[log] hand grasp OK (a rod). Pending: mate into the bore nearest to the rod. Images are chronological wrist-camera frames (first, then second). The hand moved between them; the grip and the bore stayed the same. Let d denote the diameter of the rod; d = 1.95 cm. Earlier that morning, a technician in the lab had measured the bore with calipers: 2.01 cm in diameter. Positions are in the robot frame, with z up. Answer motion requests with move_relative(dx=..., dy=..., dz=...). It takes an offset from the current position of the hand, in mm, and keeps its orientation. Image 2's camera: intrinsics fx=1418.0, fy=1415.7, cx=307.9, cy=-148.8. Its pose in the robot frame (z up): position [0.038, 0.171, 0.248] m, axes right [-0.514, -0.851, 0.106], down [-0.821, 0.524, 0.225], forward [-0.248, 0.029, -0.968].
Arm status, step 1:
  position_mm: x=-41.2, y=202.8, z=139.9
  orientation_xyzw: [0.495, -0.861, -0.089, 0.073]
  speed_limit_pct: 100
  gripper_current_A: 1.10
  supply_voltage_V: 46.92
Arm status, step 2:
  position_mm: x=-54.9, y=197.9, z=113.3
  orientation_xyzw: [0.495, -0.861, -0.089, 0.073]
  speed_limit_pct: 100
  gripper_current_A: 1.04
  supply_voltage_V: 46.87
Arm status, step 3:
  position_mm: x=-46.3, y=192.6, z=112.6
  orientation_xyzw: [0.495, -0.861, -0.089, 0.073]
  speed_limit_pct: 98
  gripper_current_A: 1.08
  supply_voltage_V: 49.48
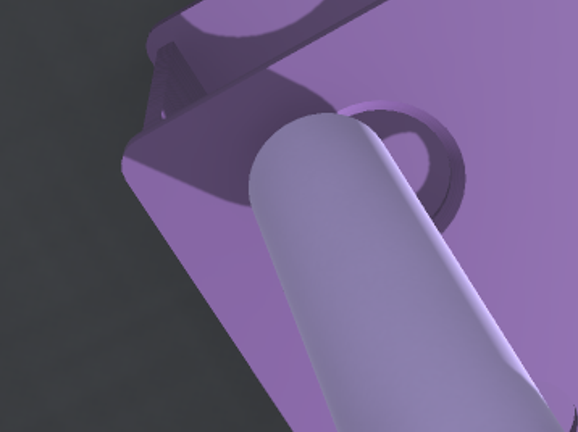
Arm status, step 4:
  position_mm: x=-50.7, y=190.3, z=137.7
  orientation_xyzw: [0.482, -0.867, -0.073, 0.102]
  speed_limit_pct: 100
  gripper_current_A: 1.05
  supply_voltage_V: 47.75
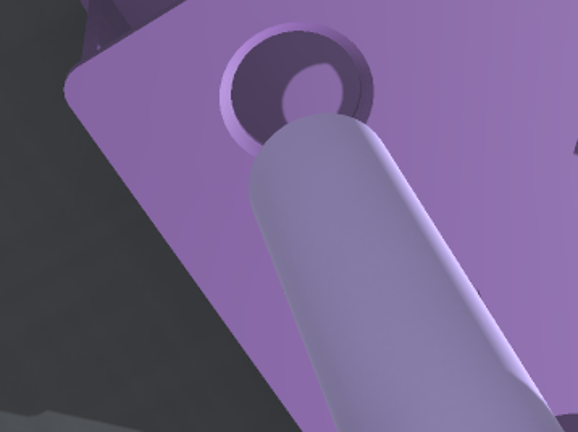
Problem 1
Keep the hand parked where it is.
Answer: move_relative(dx=0.0, dy=0.0, dz=0.0)
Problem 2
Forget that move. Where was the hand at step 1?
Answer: x=-41.2, y=202.8, z=139.9
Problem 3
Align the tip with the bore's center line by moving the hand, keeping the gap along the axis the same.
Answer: move_relative(dx=0.3, dy=0.0, dz=0.0)
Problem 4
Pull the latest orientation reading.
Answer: [0.482, -0.867, -0.073, 0.102]
